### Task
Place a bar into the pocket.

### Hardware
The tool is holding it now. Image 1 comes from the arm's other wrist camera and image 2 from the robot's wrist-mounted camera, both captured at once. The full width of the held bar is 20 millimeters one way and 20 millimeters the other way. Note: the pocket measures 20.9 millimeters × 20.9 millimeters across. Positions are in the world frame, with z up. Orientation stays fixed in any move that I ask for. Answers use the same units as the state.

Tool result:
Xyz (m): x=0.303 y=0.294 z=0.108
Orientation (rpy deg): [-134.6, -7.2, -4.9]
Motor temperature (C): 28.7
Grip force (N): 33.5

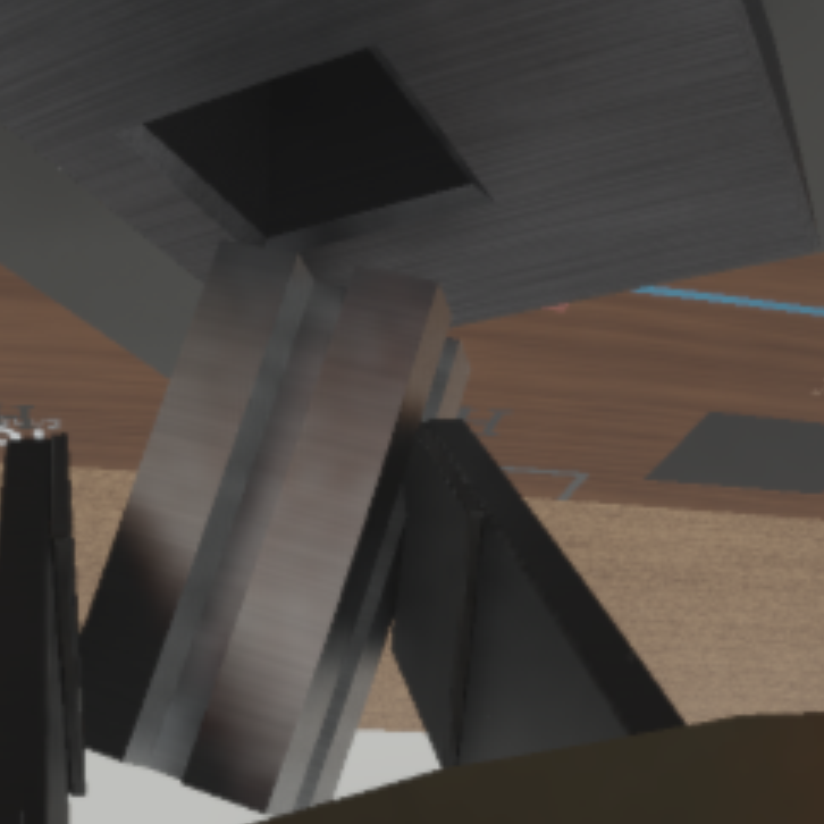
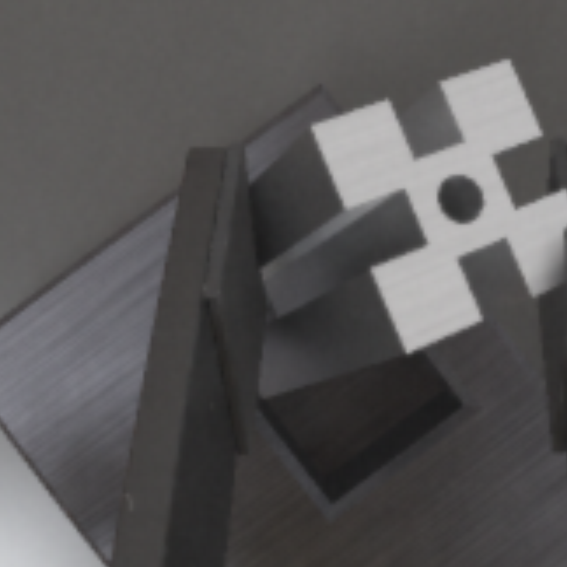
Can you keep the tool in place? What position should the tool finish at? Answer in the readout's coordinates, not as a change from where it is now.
x=0.303 y=0.294 z=0.108
